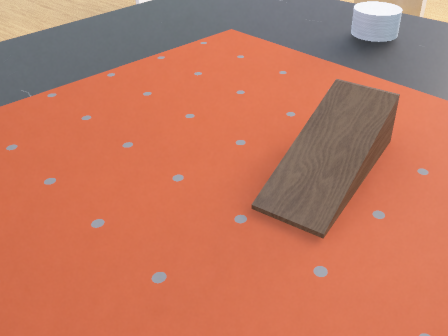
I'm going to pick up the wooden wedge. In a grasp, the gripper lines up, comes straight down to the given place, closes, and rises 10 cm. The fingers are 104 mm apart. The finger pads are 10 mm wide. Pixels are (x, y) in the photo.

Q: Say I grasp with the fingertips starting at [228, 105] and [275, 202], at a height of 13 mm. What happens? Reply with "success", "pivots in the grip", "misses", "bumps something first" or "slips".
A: misses
